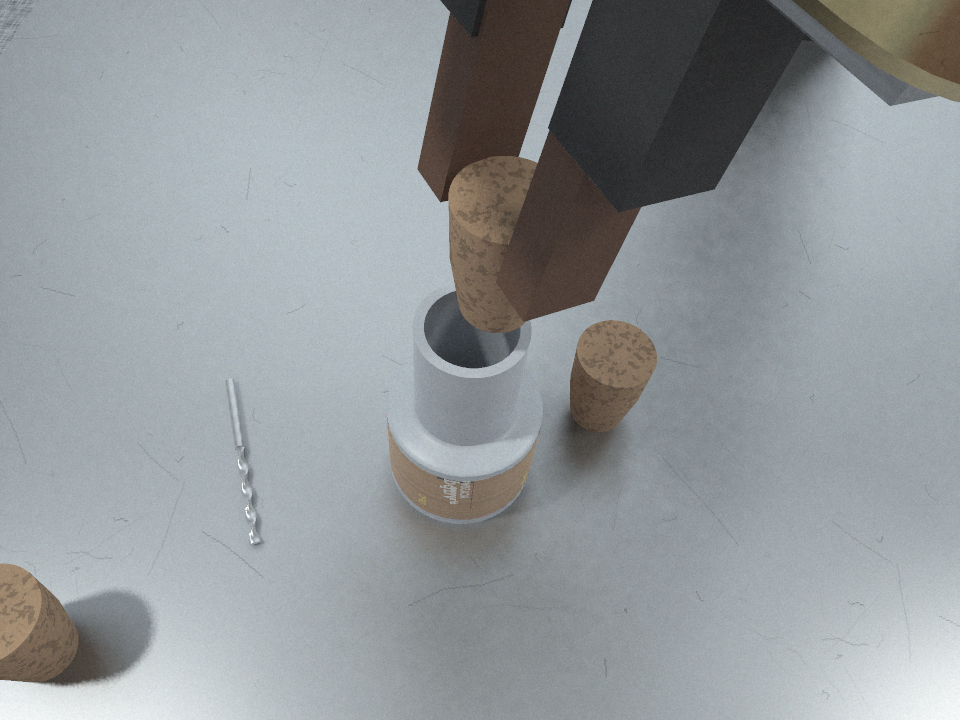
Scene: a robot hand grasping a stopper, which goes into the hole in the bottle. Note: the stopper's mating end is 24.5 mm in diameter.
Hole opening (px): (472, 327)
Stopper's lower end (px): (495, 302)
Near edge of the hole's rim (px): (467, 367)
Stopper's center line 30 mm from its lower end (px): (506, 220)
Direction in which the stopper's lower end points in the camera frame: [-0.06, 0.54, 0.84]
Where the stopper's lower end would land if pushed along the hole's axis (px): (492, 324)

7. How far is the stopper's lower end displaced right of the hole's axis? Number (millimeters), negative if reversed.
5.3

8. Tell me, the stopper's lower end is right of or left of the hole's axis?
Right
